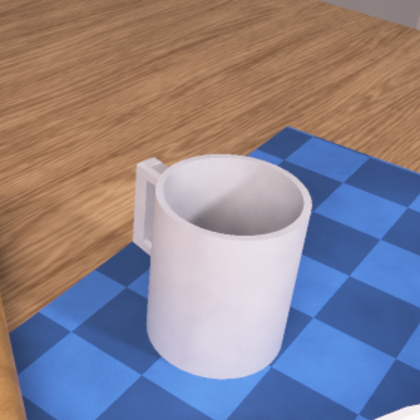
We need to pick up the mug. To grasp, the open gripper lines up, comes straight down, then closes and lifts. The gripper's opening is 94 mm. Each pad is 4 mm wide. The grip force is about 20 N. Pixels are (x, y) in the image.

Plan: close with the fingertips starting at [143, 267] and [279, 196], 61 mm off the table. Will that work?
Yes.
